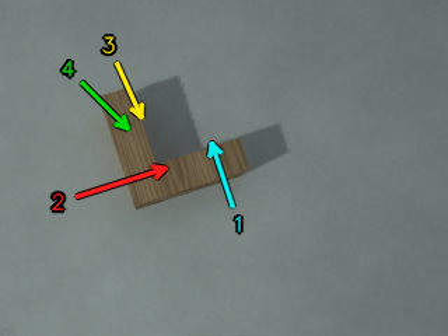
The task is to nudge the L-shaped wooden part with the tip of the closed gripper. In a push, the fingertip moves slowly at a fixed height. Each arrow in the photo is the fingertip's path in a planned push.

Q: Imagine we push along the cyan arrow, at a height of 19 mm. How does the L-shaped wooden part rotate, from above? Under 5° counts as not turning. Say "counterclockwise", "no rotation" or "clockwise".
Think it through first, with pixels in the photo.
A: The push goes from [232, 206] to [211, 143].
In the photo, it goes mostly up.
The center of mass is at [162, 159].
The push's line passes right of the center of mass.
Pushing up, right of the center of mass, turns it counterclockwise.
Answer: counterclockwise
